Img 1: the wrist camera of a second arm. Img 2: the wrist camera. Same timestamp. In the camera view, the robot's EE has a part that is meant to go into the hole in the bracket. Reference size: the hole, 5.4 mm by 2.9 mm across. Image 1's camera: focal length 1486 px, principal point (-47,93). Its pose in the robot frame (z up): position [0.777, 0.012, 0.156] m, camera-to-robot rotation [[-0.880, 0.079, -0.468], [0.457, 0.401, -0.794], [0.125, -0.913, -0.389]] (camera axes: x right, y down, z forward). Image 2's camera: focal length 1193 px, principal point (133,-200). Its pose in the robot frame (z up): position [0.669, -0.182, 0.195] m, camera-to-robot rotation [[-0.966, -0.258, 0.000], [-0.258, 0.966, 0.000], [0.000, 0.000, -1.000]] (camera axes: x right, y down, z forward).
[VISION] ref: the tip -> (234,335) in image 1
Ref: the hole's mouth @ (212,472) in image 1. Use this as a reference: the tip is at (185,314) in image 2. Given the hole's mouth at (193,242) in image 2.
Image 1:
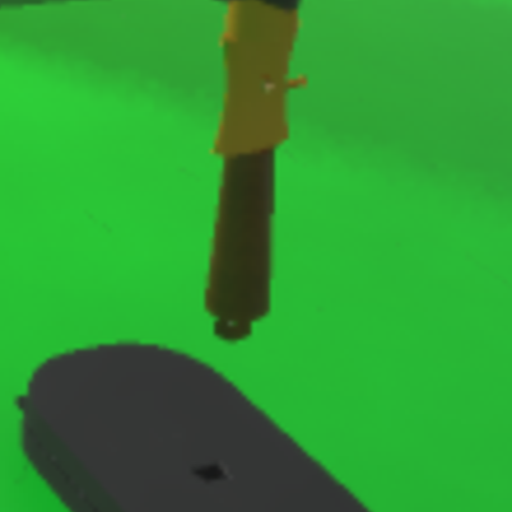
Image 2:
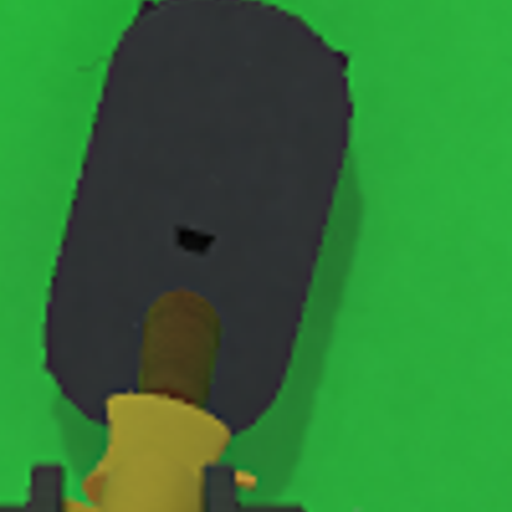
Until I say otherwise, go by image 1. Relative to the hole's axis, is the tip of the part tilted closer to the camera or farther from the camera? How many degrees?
Farther, 3°
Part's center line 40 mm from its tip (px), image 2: (160,470)
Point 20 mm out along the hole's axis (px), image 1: (238,358)
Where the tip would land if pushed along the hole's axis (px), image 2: (177,240)
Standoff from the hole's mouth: 25 mm

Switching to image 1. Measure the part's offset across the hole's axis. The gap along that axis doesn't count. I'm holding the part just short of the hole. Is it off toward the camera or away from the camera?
It's off toward the camera.

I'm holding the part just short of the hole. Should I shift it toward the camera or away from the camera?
I should shift it away from the camera.
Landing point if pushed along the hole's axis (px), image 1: (201,476)
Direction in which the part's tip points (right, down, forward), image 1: [0.00, 0.92, 0.40]
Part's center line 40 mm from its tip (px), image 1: (256,74)

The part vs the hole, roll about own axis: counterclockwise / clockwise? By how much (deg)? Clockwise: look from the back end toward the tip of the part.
Unclear from this view: somewhere between 14° clockwise and 20° counterclockwise. I'd look again from closer, or from another side.

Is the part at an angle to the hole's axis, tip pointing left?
No

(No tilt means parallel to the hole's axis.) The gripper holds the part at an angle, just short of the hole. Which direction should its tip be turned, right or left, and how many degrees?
Left, 7 degrees
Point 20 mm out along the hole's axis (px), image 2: (201,300)
